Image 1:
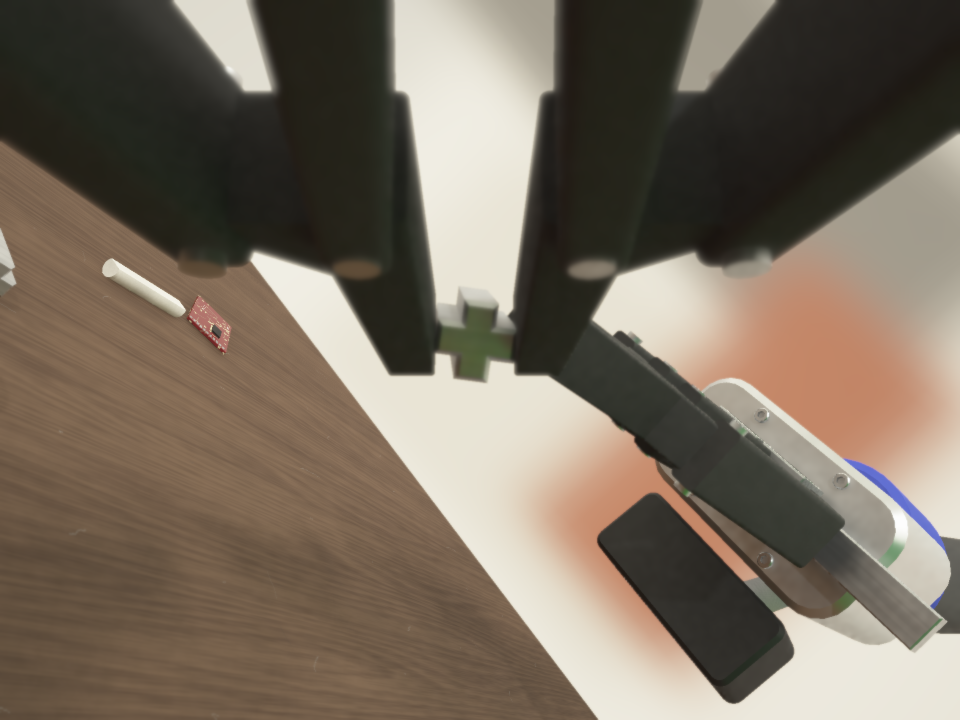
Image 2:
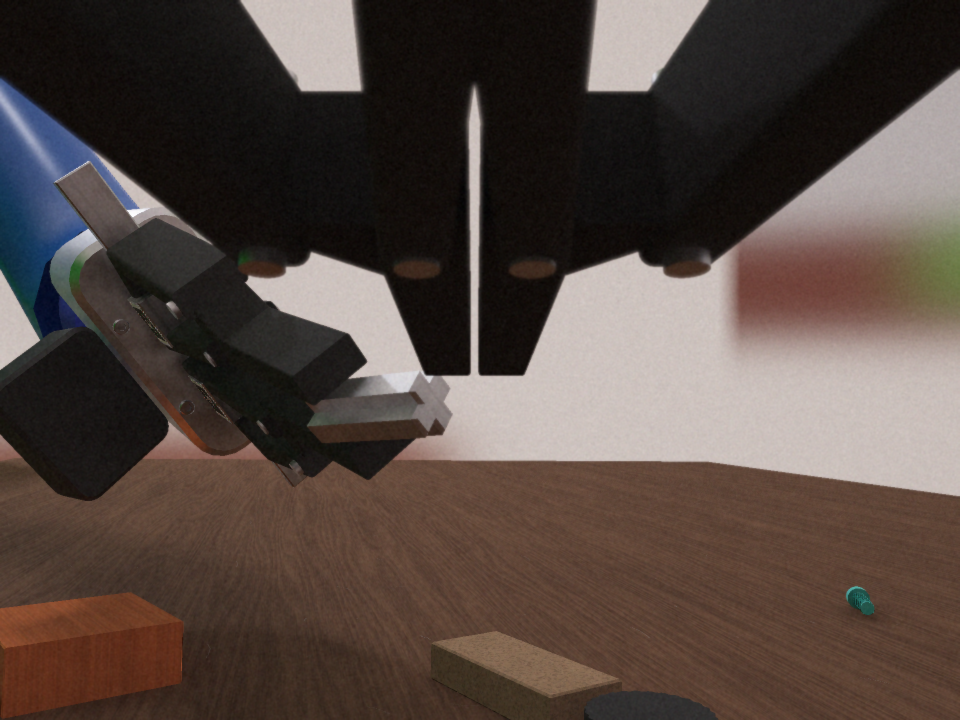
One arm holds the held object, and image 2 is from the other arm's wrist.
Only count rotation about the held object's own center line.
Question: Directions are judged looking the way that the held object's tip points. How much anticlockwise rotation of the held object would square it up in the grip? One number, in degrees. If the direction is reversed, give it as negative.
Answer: 8
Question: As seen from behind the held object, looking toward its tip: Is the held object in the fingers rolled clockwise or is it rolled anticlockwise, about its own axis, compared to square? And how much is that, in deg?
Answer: clockwise, 8 degrees
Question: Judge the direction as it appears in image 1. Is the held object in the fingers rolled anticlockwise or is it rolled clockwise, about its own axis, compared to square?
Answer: clockwise
